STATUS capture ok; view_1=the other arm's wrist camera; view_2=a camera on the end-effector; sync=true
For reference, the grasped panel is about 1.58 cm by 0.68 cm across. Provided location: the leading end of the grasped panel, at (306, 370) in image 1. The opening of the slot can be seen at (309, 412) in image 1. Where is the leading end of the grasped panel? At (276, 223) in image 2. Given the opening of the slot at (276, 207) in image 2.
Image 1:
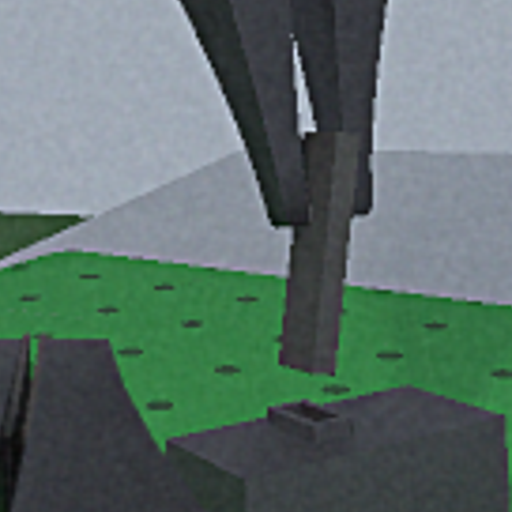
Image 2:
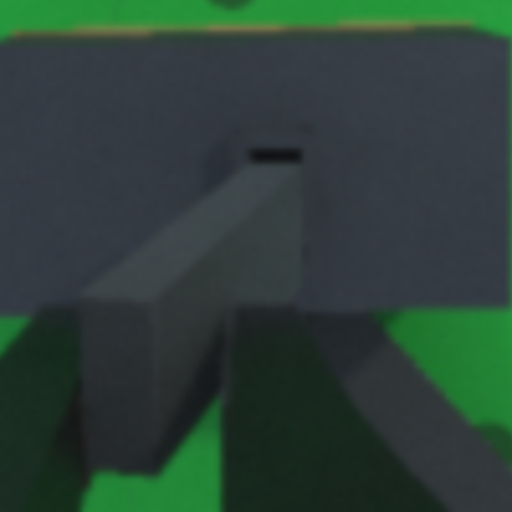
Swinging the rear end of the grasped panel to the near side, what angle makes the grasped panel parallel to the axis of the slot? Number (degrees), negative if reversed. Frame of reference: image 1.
9.1
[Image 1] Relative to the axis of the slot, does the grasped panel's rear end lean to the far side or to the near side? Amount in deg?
far side, 9.1°
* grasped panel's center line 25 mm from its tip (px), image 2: (226, 275)
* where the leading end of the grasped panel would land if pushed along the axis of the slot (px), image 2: (276, 208)
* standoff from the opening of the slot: 10.7 mm
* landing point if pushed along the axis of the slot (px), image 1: (308, 411)
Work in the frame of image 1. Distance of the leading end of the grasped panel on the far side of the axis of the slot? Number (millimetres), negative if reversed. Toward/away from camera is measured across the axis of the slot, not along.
0.1
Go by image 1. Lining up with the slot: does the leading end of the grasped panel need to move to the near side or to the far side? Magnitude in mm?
near side, 0.1 mm
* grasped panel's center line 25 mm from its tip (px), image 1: (316, 271)
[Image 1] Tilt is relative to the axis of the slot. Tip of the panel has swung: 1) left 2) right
1
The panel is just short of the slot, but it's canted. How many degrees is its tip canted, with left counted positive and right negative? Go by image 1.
+9.7°
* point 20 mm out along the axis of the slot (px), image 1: (304, 333)
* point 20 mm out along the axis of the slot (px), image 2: (276, 237)
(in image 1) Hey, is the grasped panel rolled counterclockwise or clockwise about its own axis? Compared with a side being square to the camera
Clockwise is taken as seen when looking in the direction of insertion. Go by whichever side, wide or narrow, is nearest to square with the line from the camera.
counterclockwise
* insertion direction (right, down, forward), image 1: [0.07, 0.99, 0.07]
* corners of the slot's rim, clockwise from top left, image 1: (279, 407), (302, 402), (339, 416), (315, 422)
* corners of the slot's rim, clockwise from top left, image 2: (249, 149), (301, 148), (303, 264), (251, 265)
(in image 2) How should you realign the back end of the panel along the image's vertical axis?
Tilt it up
